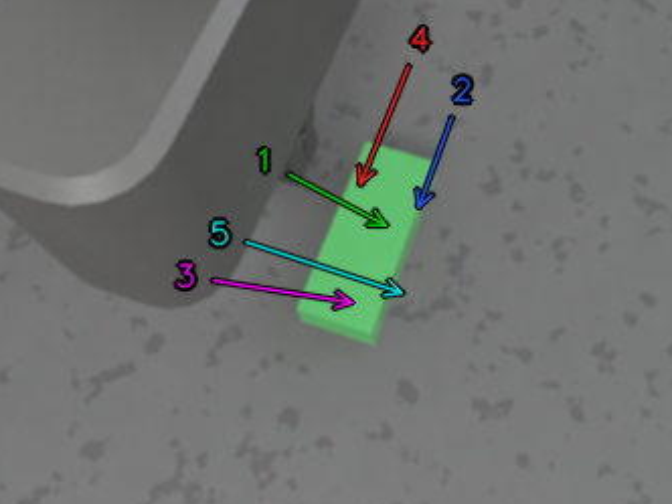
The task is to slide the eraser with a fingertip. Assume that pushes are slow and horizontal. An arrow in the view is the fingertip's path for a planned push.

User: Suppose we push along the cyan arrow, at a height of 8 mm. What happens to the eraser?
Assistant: It slides, and turns counterclockwise by about 50° (seen from above).
